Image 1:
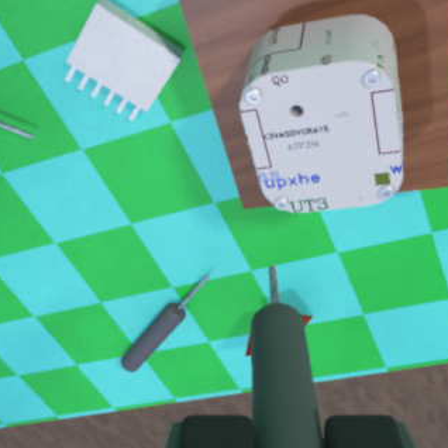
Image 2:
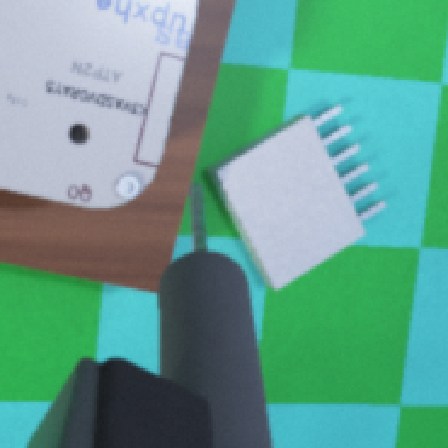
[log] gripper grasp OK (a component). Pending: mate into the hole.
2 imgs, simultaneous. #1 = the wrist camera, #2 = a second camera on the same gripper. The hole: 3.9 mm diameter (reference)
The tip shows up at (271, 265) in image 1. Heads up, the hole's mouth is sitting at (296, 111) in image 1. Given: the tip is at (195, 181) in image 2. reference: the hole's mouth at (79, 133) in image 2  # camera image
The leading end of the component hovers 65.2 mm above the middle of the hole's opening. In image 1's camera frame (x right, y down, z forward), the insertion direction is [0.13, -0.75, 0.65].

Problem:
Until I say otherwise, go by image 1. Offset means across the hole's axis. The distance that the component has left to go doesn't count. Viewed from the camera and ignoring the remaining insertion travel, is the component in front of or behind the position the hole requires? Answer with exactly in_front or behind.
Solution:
in_front

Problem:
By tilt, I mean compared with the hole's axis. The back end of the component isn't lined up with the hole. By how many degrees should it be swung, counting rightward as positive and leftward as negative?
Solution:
-5°

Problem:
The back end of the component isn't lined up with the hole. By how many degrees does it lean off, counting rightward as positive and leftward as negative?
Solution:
+5°

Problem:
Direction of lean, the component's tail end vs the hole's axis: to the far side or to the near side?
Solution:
near side

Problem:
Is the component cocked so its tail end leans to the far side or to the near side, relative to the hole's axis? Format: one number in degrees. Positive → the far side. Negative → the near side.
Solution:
-23

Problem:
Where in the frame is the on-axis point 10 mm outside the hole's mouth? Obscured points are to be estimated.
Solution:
(293, 131)

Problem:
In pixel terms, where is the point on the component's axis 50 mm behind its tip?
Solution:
(281, 375)

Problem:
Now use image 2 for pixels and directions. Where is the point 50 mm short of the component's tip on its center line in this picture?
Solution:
(210, 375)

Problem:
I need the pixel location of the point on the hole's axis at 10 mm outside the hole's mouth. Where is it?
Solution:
(93, 138)

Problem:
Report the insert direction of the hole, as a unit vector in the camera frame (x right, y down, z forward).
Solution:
[-0.30, -0.19, 0.94]

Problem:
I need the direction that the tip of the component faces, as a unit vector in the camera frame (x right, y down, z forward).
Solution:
[0.00, -0.45, 0.89]

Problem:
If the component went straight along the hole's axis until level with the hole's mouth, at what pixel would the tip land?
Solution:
(75, 140)

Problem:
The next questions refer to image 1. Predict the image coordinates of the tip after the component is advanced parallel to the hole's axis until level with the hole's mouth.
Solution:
(297, 107)

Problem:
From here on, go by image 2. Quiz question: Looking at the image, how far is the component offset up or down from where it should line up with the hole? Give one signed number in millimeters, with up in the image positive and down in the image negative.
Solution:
-1.4 mm
